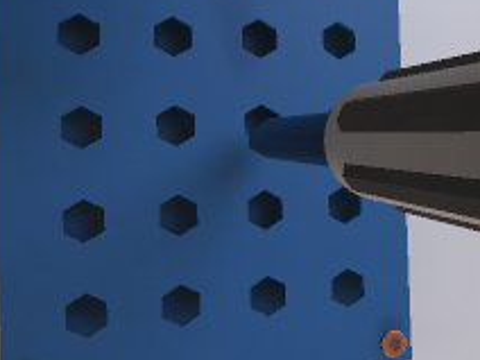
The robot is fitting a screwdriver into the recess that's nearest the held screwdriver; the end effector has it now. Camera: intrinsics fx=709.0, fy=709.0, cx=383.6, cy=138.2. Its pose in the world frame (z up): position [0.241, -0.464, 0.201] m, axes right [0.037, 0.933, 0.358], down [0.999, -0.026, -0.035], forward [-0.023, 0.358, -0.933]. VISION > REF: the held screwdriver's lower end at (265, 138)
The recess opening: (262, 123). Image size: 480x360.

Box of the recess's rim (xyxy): [244, 104, 280, 142]
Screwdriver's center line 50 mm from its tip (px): (328, 139)
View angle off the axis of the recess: 12°
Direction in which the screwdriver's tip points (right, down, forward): [-0.37, -0.01, 0.93]
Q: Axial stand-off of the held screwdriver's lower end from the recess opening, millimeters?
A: Hard to tell when looking along the axis: probably 5 to 24 mm. A side view would help.
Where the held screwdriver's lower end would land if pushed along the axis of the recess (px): (257, 139)
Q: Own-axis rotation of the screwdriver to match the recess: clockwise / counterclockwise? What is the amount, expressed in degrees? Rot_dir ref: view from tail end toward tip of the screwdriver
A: Counterclockwise, 3°
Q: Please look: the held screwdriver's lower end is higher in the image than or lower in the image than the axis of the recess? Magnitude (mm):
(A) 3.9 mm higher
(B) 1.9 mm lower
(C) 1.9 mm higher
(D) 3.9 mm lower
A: D
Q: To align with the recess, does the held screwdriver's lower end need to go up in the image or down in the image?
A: Up
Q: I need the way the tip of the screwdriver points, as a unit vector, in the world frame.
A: [-0.04, -0.01, -1.00]
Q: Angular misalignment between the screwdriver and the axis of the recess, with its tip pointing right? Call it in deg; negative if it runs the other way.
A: -1
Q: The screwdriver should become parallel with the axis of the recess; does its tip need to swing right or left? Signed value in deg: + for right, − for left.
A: 1
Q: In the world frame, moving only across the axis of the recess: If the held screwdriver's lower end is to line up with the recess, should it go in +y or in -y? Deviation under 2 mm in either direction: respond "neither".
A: neither
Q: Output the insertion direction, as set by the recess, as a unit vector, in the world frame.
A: [0.00, 0.00, -1.00]
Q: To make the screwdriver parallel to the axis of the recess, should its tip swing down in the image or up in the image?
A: Down
